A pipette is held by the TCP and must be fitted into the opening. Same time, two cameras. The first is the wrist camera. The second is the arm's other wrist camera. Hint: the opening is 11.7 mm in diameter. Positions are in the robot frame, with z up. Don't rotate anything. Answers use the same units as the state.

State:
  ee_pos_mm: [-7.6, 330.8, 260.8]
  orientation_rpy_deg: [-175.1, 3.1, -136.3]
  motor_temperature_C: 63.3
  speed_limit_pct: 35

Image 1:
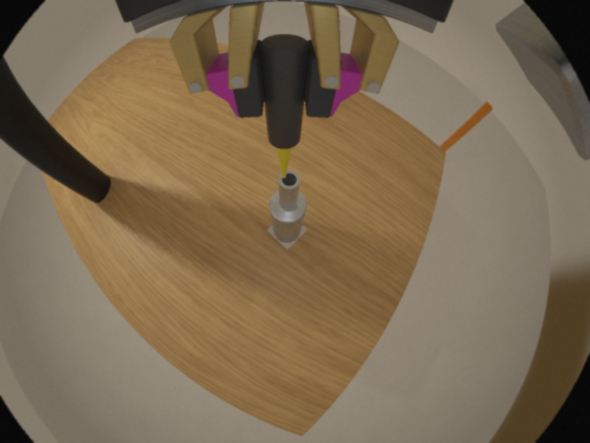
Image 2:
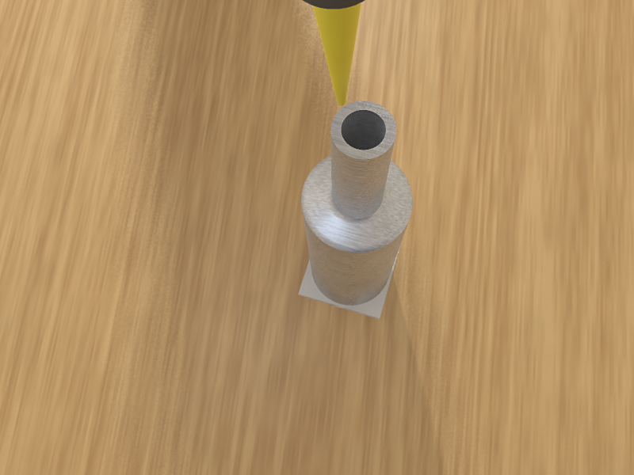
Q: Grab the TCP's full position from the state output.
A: [-7.6, 330.8, 260.8]
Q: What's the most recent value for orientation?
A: [-175.1, 3.1, -136.3]
